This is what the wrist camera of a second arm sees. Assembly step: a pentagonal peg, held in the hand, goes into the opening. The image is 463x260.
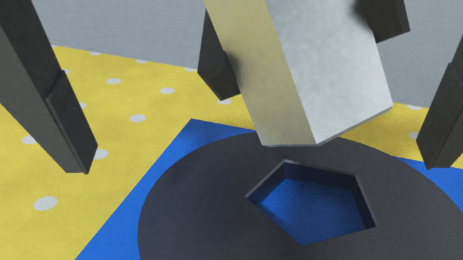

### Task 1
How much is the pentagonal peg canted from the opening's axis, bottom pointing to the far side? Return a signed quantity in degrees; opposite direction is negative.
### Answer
-12
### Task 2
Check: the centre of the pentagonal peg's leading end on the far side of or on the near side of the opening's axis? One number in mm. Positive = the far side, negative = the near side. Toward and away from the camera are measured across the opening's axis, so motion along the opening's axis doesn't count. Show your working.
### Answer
Bottom at [326, 123], opening at [312, 197]
Gap along the axis ≈ 26.9 mm
Pushed straight in, it lands at [312, 194]
Its miss has a component of 2.2 px to the far side
Scale that way ≈ 1.91 px/mm
Offset = 2.2 / 1.91 = 1.2 mm
=> 1.2
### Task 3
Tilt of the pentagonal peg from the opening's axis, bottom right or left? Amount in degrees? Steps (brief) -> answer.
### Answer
Bottom at [326, 123]
30 mm back along its center line: [291, 20]
If it were straight, that would be at [348, 15]
The difference has a component of 56.9 px left
At about 3.95 px/mm, that's 56.9 / 3.95 = 14.4 mm
Its top leans asin(14.4 / 30) = 29° that way, so its bottom points right
=> 29° right
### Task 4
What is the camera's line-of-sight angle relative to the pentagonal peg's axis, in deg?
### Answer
75
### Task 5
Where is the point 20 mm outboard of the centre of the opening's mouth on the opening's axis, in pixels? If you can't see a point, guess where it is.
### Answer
[322, 145]
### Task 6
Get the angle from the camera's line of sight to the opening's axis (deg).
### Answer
51
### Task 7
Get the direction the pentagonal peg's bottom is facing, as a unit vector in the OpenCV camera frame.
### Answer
[0.38, 0.87, 0.31]
